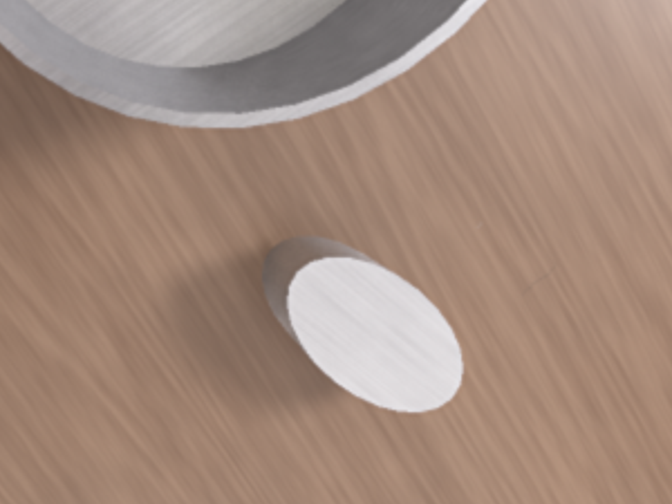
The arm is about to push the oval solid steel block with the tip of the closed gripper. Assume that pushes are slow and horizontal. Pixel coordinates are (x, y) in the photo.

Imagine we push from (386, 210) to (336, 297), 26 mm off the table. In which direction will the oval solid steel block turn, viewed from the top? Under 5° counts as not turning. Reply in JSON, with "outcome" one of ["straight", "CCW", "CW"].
{"outcome": "CCW"}
